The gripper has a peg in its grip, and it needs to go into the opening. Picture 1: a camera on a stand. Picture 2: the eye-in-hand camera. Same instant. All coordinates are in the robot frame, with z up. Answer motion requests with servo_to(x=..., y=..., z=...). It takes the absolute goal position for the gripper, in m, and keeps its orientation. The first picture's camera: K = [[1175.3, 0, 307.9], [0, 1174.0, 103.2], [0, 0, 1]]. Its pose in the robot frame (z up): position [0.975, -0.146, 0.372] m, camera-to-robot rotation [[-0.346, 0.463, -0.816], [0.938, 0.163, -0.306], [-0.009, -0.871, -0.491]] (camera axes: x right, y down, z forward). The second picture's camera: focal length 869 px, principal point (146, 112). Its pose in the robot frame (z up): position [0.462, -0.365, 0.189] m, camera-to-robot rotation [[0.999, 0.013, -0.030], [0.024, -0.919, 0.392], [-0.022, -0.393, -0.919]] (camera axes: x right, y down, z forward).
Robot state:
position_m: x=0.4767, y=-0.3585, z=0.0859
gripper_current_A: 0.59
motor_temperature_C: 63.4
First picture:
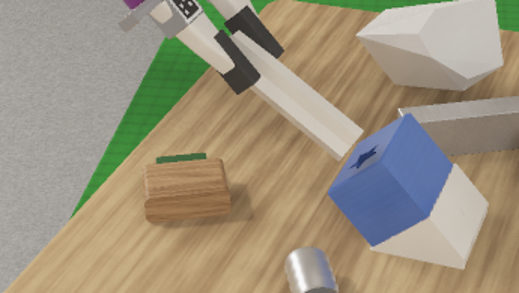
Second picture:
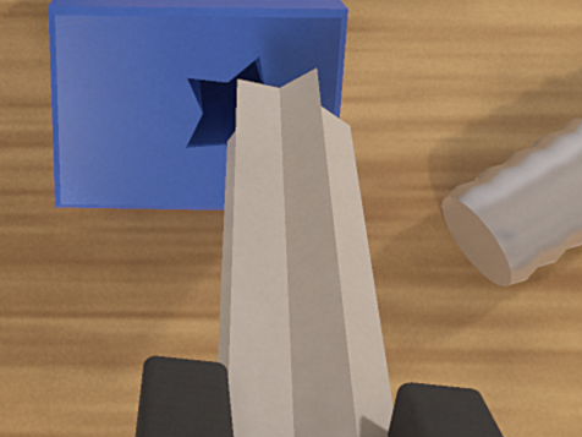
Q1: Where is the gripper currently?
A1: x=0.4767, y=-0.3585, z=0.0859
